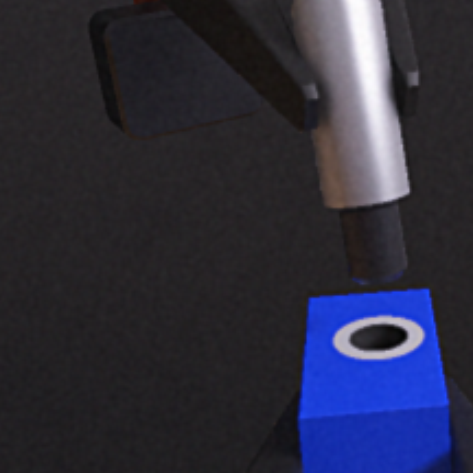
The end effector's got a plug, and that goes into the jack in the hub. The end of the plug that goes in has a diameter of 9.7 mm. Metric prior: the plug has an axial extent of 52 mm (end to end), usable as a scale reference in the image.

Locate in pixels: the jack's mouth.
(378, 337)
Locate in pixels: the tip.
(379, 278)
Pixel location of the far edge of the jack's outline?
(378, 323)
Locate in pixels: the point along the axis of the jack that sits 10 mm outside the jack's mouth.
(375, 285)
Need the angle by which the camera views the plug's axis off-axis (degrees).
76 deg
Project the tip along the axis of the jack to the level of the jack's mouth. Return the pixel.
(383, 342)
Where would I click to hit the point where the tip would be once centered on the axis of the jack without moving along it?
(374, 274)
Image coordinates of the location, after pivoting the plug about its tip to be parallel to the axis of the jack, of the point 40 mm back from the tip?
(364, 42)
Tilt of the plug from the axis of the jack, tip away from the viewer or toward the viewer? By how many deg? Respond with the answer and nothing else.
toward, 10 deg
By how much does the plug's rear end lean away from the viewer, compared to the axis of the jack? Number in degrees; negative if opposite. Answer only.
10
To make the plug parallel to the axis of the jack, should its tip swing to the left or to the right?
left
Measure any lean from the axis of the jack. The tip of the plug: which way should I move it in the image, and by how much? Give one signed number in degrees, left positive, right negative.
5°
